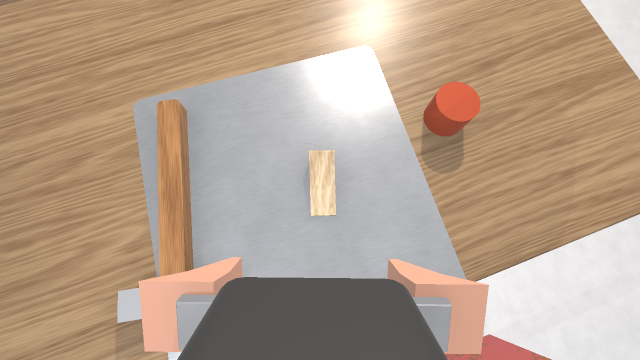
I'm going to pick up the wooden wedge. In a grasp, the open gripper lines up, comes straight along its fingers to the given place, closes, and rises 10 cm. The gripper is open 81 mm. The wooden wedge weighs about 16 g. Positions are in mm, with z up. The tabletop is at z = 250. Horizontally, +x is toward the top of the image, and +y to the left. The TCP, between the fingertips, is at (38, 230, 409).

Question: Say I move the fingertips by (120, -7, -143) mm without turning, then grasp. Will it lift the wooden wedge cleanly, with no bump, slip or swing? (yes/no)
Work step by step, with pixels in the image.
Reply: Open fingertips: (285, 155) and (357, 156)
Their height above the table: 16 mm
Way in: clear.
The fingers overlap it by 7 mm from their tips.
Width at the pads: 28 mm
Once gripped, the pads press on it head-on.
Weight: about 16 g
Center of mass: (322, 176)
The pads can hold that.
Answer: yes

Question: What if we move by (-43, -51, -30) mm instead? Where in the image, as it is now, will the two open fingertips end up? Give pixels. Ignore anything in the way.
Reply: (331, 339) and (461, 340)

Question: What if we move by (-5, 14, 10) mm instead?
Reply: (210, 277) and (366, 279)

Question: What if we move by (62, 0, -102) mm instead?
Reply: (272, 197) and (358, 199)

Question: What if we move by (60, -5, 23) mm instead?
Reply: (248, 152) and (399, 154)
